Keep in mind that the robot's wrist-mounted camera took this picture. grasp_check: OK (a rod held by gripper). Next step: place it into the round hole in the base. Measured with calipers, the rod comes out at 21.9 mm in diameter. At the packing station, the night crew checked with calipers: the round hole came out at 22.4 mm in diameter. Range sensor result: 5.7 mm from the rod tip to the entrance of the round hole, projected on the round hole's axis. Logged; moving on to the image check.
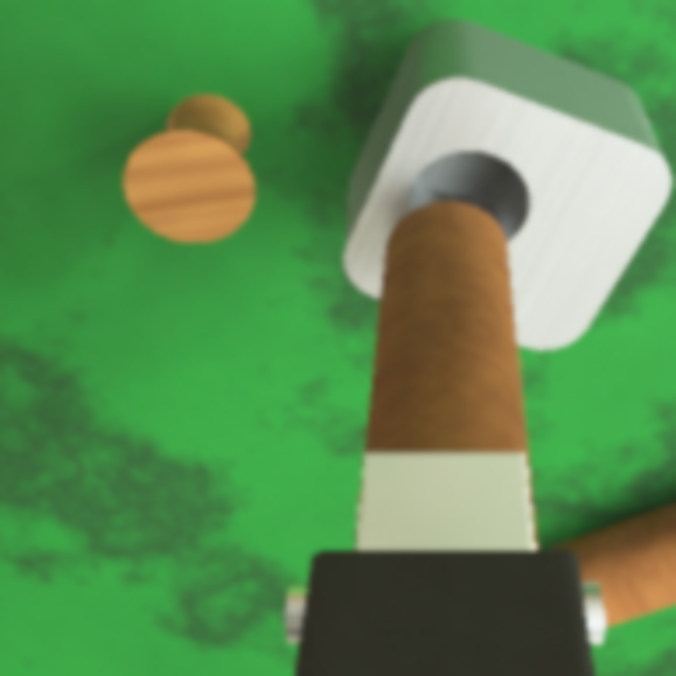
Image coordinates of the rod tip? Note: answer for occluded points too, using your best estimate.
[446, 250]
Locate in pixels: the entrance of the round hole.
[468, 205]
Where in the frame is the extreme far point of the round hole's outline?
[472, 256]
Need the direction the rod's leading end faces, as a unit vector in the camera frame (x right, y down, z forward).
[0.00, -0.46, 0.89]
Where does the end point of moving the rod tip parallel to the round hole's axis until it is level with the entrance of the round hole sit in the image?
[445, 233]
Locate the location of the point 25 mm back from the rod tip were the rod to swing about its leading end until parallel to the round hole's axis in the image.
[452, 338]
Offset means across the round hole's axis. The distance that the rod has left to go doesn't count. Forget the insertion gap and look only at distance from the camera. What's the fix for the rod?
Move it toward the camera.
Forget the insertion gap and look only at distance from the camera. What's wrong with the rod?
Too far from the camera.
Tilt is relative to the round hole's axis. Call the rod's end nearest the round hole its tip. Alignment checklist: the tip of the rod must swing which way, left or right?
left
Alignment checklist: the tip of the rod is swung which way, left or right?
right
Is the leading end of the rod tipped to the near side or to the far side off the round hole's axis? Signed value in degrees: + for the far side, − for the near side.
3.4
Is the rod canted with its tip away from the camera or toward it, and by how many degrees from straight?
Tip away from the camera, 3.4°
